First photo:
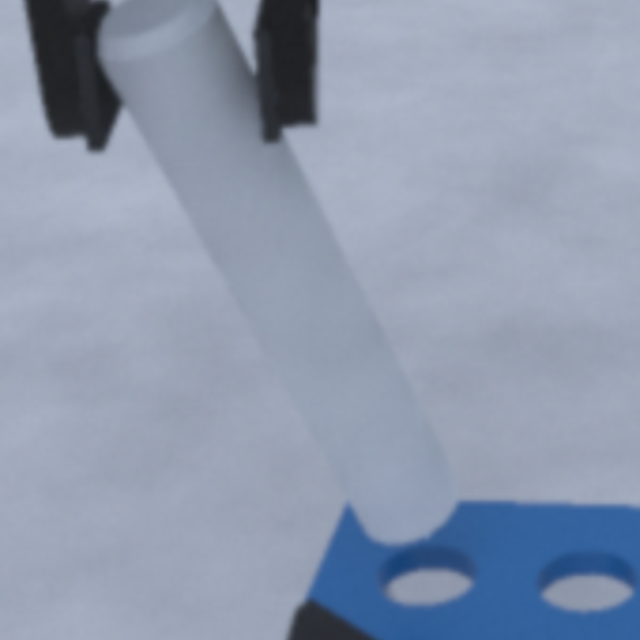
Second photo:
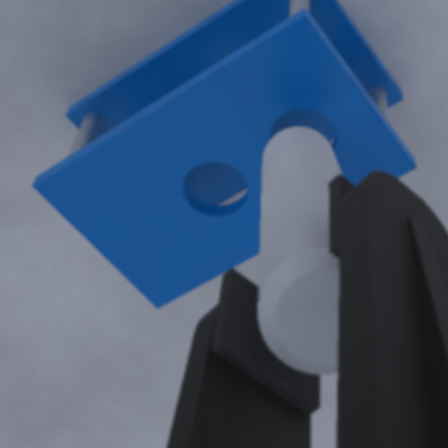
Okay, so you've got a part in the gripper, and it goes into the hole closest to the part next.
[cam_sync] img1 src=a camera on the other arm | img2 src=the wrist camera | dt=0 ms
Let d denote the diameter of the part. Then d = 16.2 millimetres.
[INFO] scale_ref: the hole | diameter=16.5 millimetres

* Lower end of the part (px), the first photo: [414, 511]
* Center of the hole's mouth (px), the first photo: [426, 574]
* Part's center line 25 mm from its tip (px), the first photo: [357, 403]
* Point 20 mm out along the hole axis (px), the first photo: [420, 469]
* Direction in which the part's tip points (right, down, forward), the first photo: [0.25, 0.77, 0.59]
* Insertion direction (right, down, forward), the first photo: [-0.01, 0.93, 0.37]
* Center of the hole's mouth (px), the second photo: [303, 138]
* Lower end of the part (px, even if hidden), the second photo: [298, 160]
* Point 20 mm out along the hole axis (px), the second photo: [302, 185]
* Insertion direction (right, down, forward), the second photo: [-0.01, -0.52, 0.85]
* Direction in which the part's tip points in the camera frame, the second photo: [-0.06, -0.17, 0.98]
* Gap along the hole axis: 14 mm
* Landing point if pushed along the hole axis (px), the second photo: [298, 129]
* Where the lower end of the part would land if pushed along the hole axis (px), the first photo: [419, 584]
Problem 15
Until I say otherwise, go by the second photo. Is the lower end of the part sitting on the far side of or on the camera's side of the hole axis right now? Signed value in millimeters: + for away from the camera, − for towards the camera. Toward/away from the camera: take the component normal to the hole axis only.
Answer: -3
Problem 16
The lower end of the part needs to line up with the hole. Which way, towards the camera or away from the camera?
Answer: Away
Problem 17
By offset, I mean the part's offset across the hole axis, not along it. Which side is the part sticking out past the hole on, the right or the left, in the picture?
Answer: left
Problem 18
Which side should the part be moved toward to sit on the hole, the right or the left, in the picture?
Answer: right
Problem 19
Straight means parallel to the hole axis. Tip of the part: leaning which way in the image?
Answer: Left
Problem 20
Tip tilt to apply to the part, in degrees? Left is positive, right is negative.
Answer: -2°
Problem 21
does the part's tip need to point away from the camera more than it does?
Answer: no
